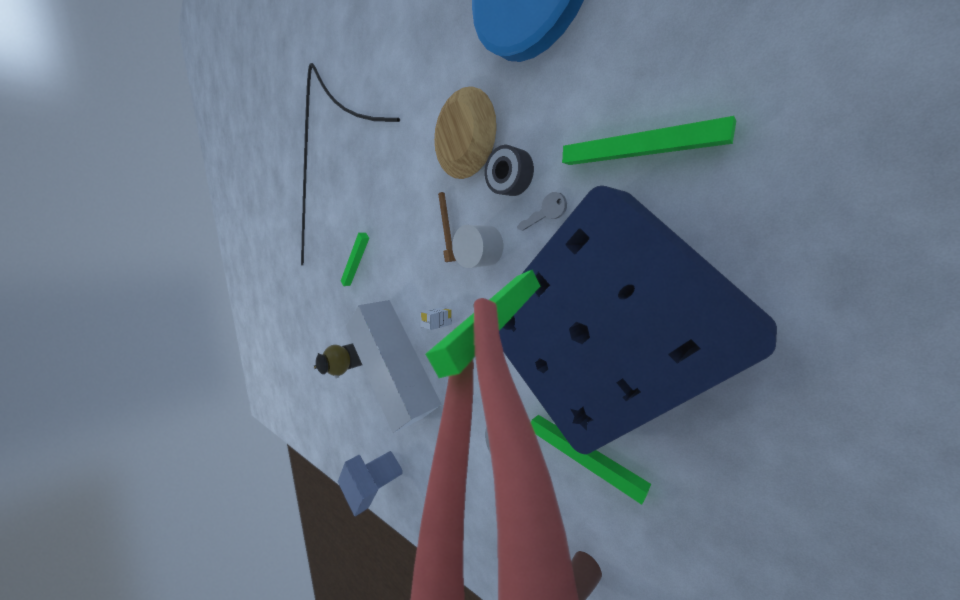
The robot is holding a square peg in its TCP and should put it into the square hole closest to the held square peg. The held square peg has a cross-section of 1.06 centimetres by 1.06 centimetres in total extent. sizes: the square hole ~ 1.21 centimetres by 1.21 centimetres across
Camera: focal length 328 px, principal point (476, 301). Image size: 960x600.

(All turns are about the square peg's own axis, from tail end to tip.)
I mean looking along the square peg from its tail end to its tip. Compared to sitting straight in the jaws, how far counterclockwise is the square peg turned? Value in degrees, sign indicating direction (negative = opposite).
-25

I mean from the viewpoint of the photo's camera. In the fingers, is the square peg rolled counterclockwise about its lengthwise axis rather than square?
no

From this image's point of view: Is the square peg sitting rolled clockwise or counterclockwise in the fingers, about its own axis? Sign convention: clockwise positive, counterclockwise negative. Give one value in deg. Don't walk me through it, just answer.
25

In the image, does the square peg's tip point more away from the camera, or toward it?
away
